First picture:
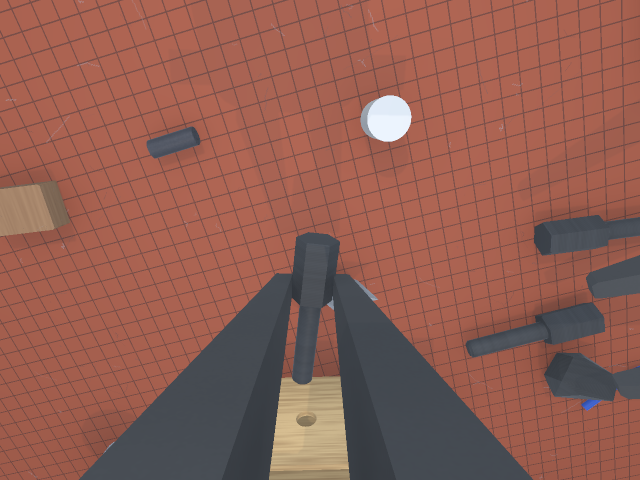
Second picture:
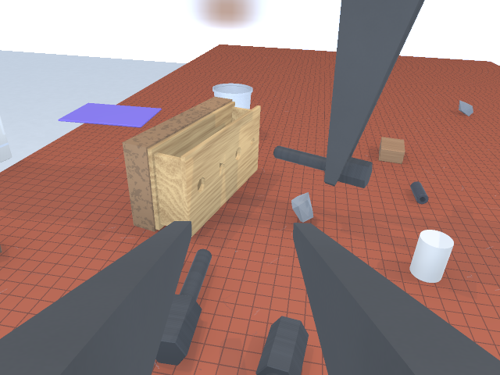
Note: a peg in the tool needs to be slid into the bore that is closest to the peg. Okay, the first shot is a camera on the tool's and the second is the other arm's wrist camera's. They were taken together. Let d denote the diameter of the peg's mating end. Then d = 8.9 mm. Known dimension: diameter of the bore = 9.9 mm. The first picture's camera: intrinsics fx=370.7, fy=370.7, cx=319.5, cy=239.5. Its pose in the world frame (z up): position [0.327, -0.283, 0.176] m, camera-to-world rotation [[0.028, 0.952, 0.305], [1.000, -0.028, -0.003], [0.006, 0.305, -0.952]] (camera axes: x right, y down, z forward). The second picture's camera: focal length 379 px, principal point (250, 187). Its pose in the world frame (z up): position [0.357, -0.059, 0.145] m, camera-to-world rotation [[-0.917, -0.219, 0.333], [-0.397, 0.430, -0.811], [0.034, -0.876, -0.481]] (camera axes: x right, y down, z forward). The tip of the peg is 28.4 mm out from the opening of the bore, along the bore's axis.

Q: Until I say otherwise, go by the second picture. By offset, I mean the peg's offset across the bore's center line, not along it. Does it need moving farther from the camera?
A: Yes.
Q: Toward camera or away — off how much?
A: 2 mm toward the camera.
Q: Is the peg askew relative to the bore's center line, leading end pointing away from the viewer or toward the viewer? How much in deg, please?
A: Away, 7.5°
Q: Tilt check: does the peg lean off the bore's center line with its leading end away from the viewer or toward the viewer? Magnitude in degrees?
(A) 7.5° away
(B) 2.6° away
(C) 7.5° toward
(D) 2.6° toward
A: A
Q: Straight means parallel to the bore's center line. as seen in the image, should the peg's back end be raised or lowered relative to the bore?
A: it should be raised.
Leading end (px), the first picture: (301, 379)
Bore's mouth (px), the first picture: (306, 418)
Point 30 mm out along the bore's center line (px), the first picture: (303, 366)
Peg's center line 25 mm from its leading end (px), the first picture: (307, 330)
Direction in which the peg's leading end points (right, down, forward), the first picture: [-0.11, 0.94, 0.31]
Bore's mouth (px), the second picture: (238, 153)
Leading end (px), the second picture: (275, 151)
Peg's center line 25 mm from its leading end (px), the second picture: (308, 159)
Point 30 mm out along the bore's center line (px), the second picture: (276, 161)
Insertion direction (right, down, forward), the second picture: [-0.92, -0.22, 0.33]
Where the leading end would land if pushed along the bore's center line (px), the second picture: (238, 144)
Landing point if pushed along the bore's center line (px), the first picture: (304, 430)
